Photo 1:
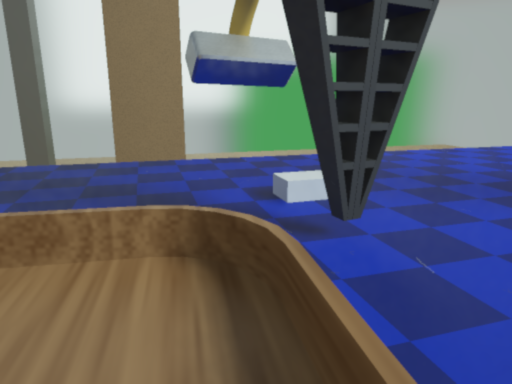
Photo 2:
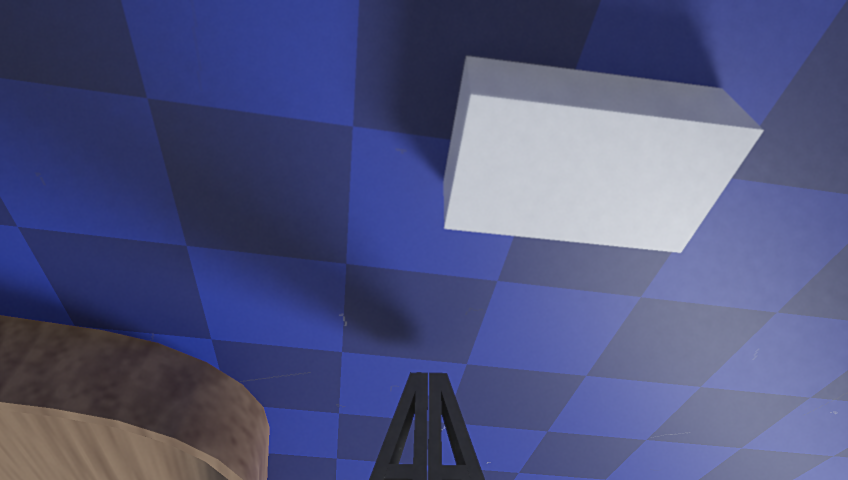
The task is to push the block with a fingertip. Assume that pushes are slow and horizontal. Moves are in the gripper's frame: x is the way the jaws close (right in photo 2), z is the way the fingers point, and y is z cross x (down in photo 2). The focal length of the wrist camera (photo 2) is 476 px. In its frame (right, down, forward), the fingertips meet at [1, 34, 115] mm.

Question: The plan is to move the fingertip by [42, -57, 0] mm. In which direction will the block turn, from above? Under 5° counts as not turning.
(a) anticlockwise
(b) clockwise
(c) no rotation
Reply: a

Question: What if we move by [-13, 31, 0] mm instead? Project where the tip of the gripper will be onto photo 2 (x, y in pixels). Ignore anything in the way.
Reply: [382, 439]
